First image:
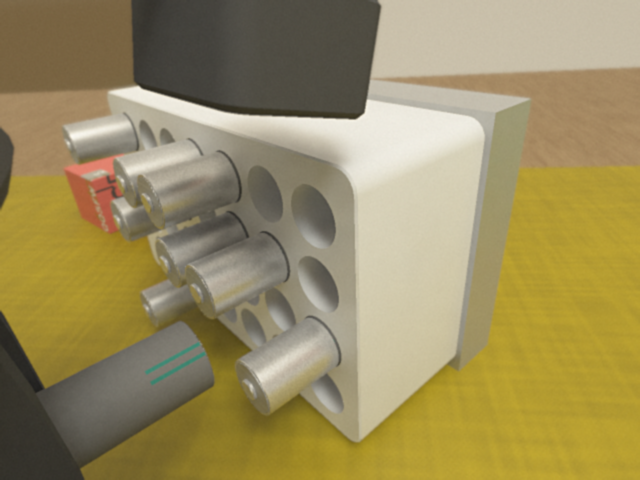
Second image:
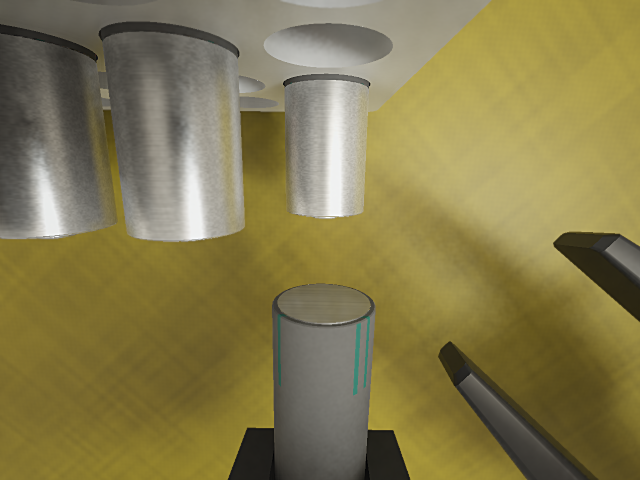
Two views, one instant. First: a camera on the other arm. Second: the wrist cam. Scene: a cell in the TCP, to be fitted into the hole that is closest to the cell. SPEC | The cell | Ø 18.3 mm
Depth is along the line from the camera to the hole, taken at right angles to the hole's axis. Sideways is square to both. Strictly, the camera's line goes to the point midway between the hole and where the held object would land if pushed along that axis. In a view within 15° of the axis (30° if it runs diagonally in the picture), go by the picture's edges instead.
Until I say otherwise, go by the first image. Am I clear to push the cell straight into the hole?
Yes. It's lined up and straight, so slide it straight in.
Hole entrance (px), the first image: (317, 284)
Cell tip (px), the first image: (196, 353)
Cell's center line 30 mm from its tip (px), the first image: (68, 425)
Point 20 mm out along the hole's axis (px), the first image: (263, 315)
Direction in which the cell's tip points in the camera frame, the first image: [0.75, -0.36, 0.55]
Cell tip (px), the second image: (323, 300)
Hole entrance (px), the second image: (328, 49)
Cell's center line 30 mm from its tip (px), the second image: (320, 440)
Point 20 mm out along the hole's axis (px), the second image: (325, 185)
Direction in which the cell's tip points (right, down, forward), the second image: [0.02, -0.97, -0.23]
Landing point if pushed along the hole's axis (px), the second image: (328, 50)
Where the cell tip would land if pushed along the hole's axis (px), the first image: (317, 285)
